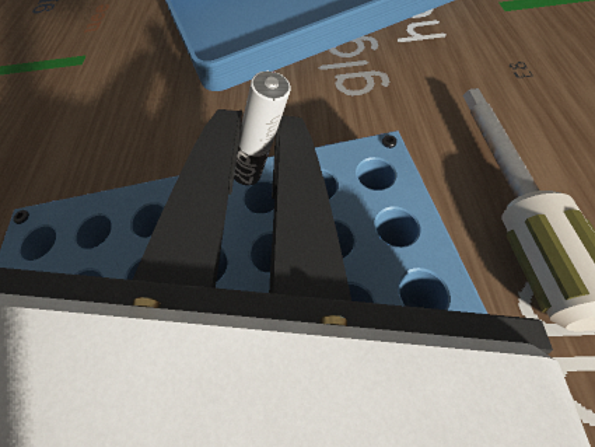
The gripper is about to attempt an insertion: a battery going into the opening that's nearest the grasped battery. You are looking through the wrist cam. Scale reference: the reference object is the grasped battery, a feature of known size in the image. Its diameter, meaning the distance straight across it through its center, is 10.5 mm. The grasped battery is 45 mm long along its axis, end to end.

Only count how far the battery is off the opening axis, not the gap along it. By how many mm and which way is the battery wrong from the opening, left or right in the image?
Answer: 3 mm left

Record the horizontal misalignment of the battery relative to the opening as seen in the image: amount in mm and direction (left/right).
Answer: 3 mm left

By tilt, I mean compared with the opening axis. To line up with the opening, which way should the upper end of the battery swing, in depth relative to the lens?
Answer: Away from the lens

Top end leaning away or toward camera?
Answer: toward

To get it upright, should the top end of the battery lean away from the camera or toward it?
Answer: away

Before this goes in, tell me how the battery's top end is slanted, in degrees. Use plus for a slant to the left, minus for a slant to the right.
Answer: -18°

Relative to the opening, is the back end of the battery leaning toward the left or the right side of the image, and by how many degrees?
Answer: Toward the right side, 18 degrees

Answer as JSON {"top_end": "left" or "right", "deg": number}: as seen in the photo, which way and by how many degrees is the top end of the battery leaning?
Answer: {"top_end": "right", "deg": 18}

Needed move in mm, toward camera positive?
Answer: 3 mm
